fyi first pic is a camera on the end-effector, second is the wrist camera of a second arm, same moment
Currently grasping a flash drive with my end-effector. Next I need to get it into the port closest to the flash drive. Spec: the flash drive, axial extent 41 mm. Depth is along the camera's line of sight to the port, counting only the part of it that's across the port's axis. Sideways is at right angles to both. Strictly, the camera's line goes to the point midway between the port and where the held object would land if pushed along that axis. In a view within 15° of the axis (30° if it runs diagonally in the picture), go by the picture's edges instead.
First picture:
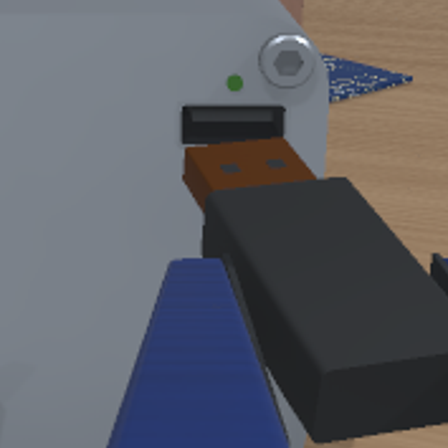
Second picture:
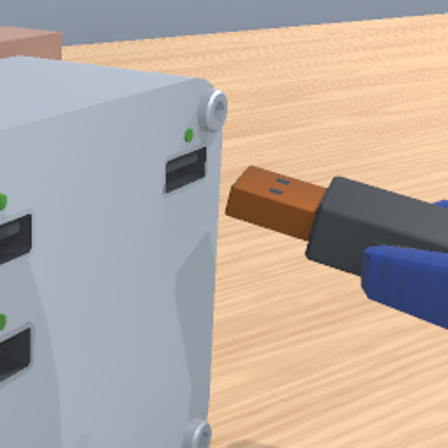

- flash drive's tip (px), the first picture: (233, 158)
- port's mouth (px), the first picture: (232, 124)
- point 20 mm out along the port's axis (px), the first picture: (257, 182)
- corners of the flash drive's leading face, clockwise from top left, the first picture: (184, 146), (284, 135), (280, 170), (181, 180)
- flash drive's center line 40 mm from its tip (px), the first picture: (397, 390)
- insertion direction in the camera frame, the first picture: [0.00, -0.30, 0.96]
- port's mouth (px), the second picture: (186, 169)
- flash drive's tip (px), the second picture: (237, 188)
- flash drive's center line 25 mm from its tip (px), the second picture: (414, 244)
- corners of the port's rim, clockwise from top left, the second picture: (165, 161), (206, 145), (205, 176), (164, 194)
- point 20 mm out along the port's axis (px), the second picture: (313, 193)
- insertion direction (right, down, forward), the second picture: [-0.79, -0.13, 0.60]
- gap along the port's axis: 9 mm
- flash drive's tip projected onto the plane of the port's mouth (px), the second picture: (182, 178)
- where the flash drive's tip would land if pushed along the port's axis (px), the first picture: (223, 133)
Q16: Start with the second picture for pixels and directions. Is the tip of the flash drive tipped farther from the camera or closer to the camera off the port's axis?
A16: closer
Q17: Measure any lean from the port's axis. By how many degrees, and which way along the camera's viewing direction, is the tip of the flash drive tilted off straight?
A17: 16° toward the camera
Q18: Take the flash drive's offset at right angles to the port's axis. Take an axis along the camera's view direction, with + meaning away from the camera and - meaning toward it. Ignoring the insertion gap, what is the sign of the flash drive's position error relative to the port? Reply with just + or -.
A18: -
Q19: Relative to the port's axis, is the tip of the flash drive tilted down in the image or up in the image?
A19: up
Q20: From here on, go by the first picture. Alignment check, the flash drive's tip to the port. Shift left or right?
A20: right
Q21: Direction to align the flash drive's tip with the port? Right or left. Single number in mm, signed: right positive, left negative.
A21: 1
